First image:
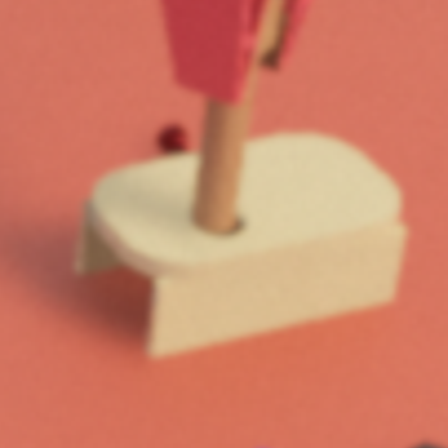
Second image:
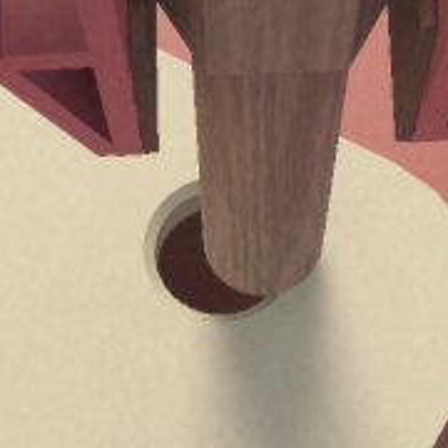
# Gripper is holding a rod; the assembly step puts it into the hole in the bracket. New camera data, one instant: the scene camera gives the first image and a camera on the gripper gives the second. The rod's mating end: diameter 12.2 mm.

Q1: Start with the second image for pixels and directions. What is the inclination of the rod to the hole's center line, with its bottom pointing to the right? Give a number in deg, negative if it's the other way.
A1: 0

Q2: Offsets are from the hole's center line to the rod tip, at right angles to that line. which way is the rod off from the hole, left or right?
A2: right

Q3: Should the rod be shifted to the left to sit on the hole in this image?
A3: Yes

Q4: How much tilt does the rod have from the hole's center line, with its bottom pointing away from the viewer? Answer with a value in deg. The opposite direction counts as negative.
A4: 0
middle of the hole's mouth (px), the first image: [219, 220]
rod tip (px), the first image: [211, 224]
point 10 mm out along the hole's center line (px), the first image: [223, 188]
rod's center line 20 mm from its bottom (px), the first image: [220, 159]
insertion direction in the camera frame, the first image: [-0.02, 0.76, 0.65]
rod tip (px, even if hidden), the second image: [262, 243]
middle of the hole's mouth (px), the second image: [220, 248]
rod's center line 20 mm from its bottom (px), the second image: [266, 165]
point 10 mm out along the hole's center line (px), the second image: [219, 212]
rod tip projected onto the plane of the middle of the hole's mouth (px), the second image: [262, 246]
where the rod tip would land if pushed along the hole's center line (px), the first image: [211, 227]
